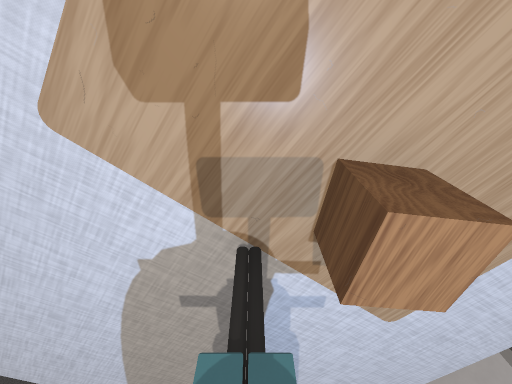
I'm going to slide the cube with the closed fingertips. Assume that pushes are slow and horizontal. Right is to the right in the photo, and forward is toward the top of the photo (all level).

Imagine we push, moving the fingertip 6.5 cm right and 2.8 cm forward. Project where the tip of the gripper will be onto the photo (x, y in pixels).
[345, 220]

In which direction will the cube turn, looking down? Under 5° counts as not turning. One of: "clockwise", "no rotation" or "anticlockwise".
anticlockwise
